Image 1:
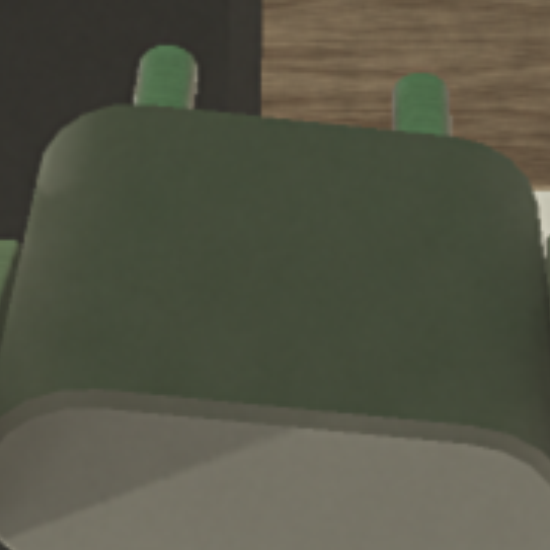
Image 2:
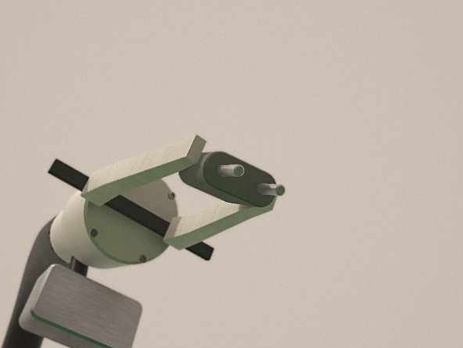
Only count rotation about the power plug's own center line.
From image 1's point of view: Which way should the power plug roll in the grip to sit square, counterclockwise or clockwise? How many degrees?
Counterclockwise, 8°

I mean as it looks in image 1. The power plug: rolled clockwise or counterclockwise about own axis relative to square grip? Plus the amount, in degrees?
Clockwise, 8°

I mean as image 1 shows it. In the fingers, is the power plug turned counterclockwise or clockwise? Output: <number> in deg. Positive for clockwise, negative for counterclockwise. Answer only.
8
